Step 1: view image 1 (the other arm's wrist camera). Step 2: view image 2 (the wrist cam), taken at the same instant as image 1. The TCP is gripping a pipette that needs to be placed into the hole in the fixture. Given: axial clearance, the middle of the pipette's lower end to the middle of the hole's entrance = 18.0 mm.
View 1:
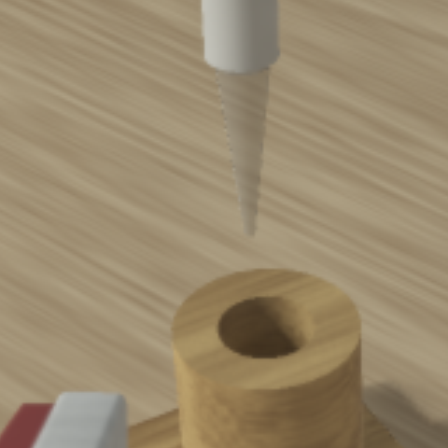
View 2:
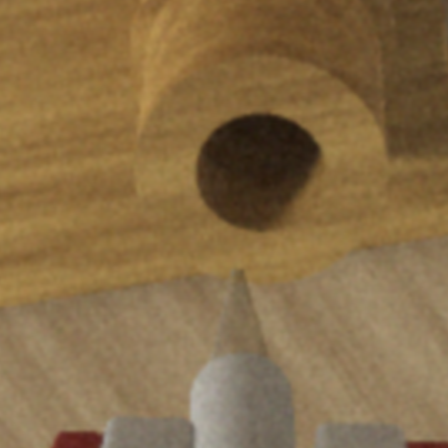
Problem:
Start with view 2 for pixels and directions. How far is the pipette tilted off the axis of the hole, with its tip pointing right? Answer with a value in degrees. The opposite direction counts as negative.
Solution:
-2
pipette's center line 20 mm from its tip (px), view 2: (240, 367)
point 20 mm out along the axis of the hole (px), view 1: (260, 211)
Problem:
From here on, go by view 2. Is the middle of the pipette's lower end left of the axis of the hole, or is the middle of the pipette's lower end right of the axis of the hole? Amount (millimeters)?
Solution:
left, 2 mm
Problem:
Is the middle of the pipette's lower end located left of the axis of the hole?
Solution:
yes
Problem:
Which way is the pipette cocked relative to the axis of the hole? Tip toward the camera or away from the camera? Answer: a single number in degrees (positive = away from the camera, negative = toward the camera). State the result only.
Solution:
5
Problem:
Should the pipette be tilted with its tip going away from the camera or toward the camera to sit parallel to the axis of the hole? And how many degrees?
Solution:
toward, 5°
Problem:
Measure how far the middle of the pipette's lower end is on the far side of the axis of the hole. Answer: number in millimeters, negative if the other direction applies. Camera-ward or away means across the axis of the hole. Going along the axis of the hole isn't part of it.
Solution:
2
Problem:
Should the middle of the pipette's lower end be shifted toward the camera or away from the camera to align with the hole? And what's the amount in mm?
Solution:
toward, 2 mm
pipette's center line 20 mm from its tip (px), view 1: (244, 98)
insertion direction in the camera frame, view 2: [0.01, -0.60, 0.80]
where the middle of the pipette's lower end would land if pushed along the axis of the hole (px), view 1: (256, 338)
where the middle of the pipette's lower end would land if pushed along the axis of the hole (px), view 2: (240, 189)
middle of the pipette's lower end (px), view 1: (249, 234)
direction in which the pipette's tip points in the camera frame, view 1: [0.00, 0.77, 0.64]
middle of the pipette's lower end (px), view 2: (237, 275)
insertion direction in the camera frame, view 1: [0.01, 0.71, 0.70]
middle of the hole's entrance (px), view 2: (260, 173)
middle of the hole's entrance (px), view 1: (266, 326)
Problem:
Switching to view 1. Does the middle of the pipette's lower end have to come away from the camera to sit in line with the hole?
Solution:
yes
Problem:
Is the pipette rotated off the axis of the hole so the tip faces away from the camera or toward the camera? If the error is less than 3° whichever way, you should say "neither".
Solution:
toward
